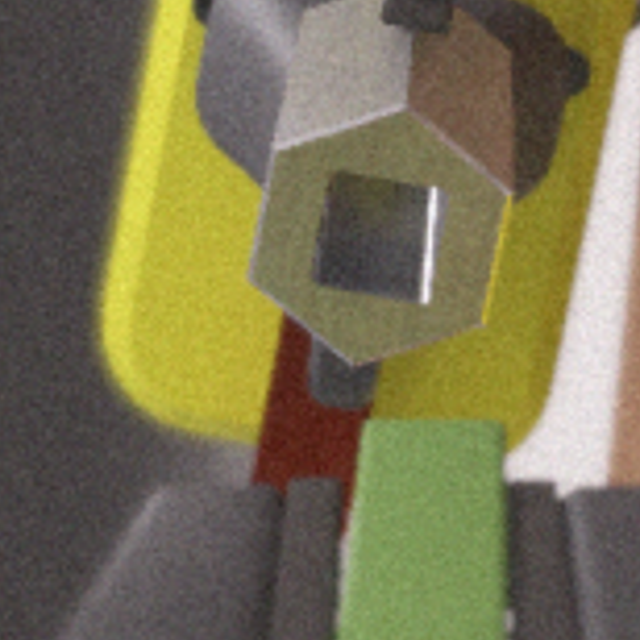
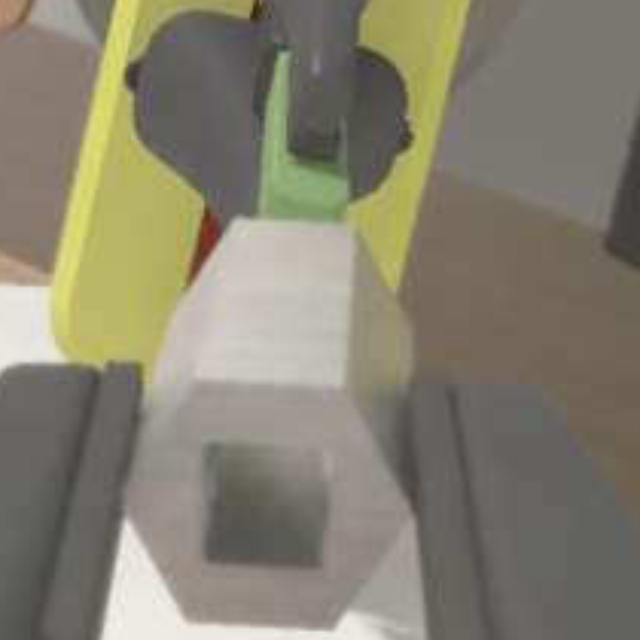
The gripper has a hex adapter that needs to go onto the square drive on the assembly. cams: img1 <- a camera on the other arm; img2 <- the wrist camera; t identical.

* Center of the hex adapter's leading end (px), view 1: [379, 237]
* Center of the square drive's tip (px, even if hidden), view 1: [435, 480]
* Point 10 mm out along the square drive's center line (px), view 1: [438, 412]
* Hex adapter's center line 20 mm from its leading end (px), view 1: [390, 142]
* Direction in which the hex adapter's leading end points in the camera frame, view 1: [-0.02, 0.23, -0.97]
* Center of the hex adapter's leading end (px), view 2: [291, 320]
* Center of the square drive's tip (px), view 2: [302, 226]
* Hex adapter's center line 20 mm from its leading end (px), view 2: [276, 424]
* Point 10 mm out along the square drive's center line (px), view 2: [302, 262]
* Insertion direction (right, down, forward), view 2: [0.01, -0.19, 0.98]
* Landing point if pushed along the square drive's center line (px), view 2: [294, 178]
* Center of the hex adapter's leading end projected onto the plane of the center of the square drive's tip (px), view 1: [352, 447]
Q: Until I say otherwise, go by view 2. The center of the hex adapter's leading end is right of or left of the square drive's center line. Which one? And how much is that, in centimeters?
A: 0.06 cm left
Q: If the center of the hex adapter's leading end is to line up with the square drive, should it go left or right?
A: Right
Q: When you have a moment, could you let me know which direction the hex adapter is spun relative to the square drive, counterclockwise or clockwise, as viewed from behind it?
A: Counterclockwise
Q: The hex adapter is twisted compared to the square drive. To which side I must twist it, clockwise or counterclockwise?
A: Clockwise
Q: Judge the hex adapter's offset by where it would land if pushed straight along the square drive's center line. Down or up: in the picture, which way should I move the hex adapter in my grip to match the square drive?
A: down
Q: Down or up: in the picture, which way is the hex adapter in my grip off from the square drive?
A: up
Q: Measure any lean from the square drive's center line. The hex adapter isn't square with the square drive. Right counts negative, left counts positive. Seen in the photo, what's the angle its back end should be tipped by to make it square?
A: -2°
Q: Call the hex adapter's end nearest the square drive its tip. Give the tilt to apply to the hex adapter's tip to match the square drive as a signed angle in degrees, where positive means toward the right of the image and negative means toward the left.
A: -2°
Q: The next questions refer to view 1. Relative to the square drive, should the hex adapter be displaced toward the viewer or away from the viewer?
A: Away from the viewer
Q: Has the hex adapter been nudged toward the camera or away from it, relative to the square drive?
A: Toward it
